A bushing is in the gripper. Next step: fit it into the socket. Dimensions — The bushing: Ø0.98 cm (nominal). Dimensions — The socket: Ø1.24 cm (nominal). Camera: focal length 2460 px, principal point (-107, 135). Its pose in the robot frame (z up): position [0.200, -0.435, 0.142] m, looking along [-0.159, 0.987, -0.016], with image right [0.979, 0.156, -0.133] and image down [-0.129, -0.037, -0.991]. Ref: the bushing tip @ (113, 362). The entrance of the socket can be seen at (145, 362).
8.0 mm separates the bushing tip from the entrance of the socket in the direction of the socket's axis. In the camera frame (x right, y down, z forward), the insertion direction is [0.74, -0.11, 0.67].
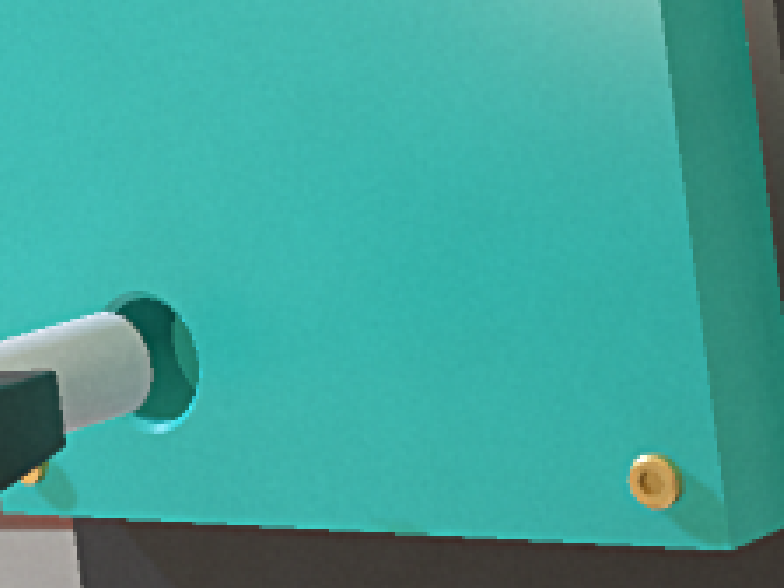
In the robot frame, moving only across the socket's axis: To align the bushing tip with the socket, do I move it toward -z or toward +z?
-z
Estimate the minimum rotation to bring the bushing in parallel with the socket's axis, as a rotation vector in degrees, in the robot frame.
[-2, 1, 1]
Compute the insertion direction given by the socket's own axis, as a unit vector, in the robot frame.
[0.63, 0.78, 0.00]
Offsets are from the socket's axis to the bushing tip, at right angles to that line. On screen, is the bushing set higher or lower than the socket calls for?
higher
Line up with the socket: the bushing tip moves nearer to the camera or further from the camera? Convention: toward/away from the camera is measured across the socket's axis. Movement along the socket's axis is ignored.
further
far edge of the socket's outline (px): (101, 373)
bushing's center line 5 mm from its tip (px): (76, 374)
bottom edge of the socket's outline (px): (161, 424)
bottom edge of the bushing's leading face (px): (127, 413)
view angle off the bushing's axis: 45°
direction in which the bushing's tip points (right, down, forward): [0.74, -0.15, 0.66]
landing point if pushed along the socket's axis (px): (169, 348)
